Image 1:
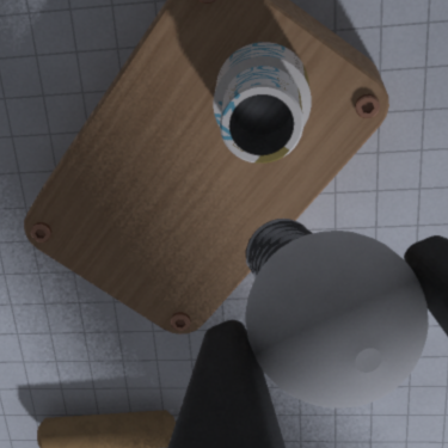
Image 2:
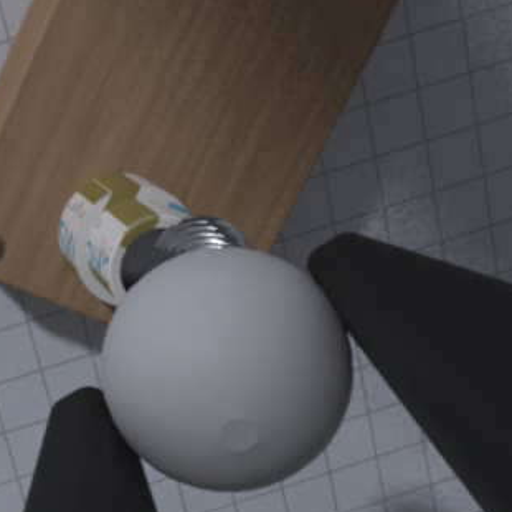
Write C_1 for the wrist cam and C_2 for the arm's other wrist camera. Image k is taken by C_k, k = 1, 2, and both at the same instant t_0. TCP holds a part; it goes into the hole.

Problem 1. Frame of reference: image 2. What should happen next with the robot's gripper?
Swing the part's tail end 14 deg right and 10 deg up in the image, pivoting on its leading end. Move the part 6 mm right and 10 mm down in the image. Then guide it straight in.
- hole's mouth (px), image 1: [261, 125]
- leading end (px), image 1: [279, 250]
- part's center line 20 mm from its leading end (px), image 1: [318, 299]
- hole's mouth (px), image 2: [160, 268]
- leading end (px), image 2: [200, 258]
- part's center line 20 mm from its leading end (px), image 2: [217, 337]
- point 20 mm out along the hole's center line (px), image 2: [207, 307]
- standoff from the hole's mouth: 31 mm
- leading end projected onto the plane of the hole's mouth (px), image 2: [126, 205]
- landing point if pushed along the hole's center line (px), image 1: [277, 177]
